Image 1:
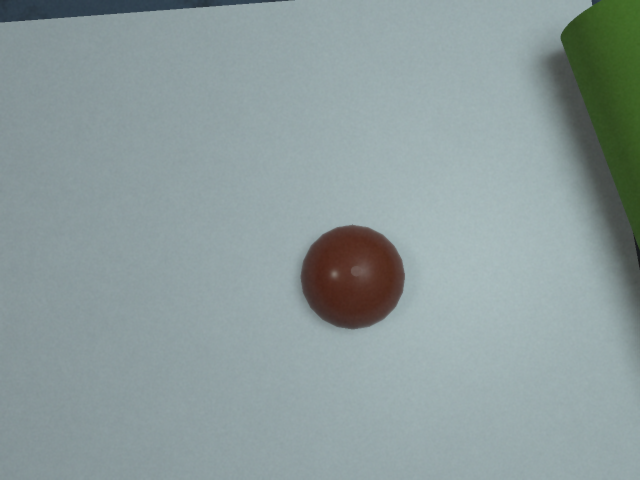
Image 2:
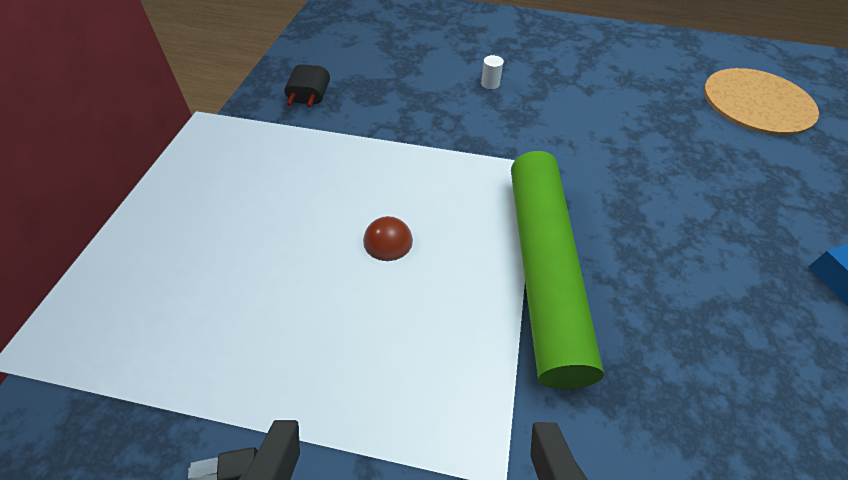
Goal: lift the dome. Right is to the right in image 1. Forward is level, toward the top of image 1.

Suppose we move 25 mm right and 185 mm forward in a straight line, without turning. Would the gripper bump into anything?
No.
